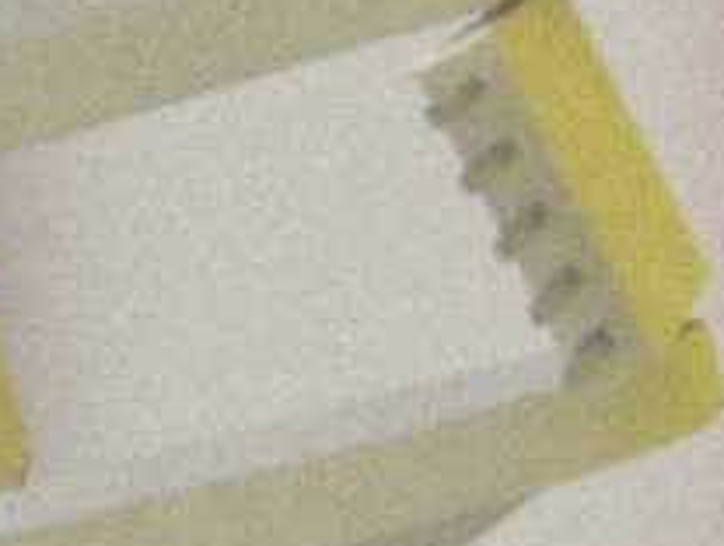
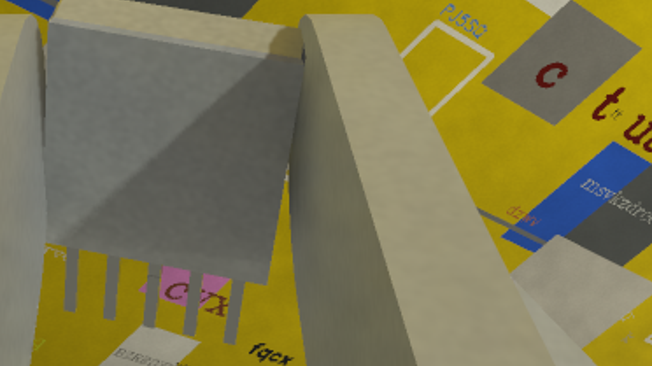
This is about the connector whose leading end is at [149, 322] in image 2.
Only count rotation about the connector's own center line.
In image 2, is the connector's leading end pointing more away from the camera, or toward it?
Away

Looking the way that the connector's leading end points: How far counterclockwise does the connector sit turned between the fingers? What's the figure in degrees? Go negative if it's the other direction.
-10
